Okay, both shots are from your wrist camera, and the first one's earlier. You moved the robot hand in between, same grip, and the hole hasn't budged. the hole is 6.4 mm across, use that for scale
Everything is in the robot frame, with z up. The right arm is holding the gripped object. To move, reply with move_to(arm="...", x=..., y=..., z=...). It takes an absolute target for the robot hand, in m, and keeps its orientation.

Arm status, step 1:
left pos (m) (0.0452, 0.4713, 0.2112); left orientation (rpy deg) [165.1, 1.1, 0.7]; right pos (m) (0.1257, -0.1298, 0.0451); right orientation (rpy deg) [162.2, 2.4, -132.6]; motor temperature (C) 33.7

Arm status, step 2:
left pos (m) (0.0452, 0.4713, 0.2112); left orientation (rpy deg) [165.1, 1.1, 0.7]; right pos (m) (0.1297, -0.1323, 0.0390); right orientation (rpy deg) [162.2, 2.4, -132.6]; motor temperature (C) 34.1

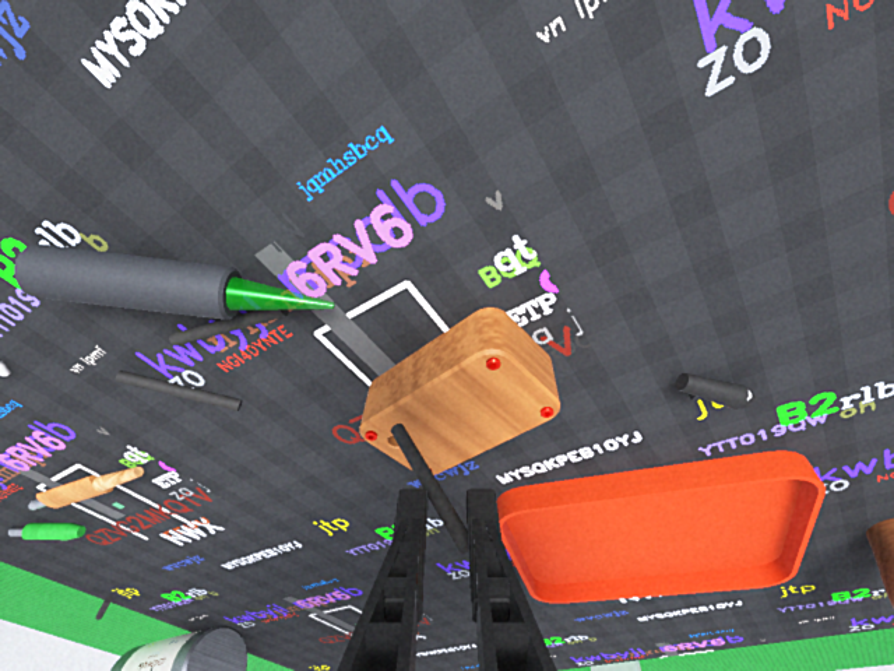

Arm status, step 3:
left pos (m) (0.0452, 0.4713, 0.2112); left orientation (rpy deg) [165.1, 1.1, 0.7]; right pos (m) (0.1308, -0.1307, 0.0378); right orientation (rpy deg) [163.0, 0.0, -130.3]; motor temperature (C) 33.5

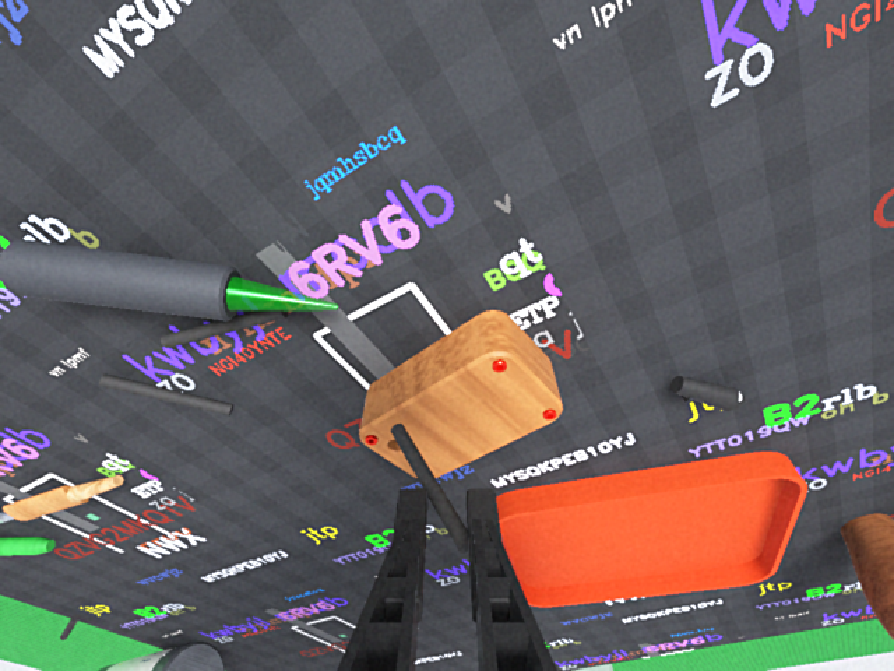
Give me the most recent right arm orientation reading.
[163.0, 0.0, -130.3]
